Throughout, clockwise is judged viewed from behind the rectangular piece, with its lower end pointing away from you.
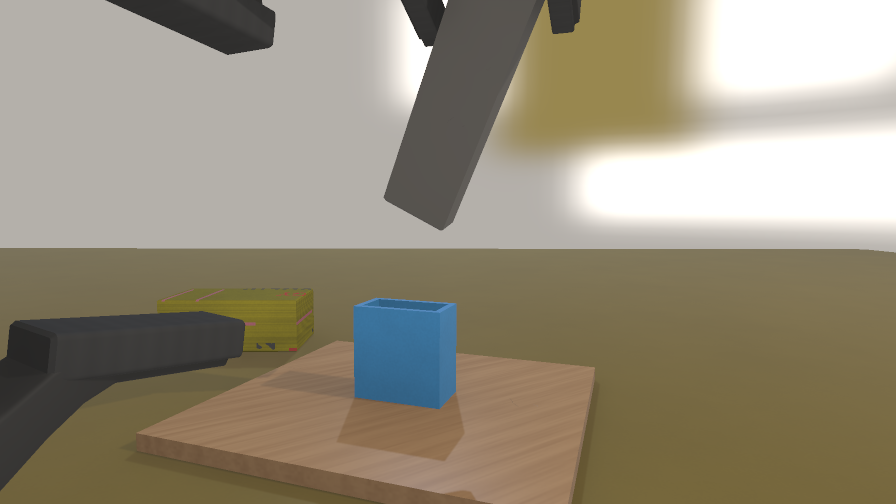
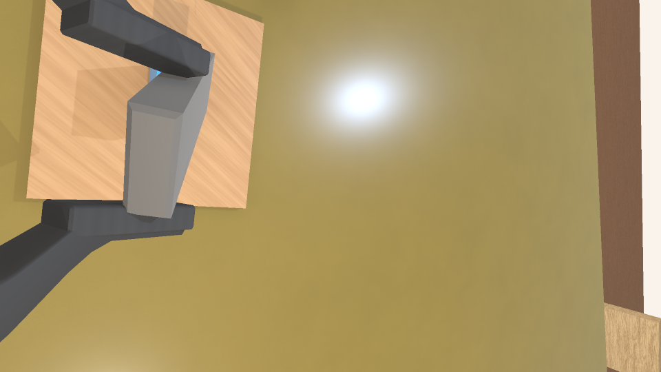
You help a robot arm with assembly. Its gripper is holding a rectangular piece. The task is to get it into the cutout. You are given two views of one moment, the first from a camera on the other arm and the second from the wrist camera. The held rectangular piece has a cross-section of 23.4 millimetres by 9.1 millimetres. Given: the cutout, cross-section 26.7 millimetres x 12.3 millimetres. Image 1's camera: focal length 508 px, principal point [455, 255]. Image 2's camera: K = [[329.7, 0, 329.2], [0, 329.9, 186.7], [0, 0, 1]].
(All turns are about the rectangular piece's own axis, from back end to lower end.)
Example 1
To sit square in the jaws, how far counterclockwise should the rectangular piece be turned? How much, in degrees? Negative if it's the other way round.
4

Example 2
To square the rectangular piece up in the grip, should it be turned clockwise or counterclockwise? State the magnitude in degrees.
4° counterclockwise
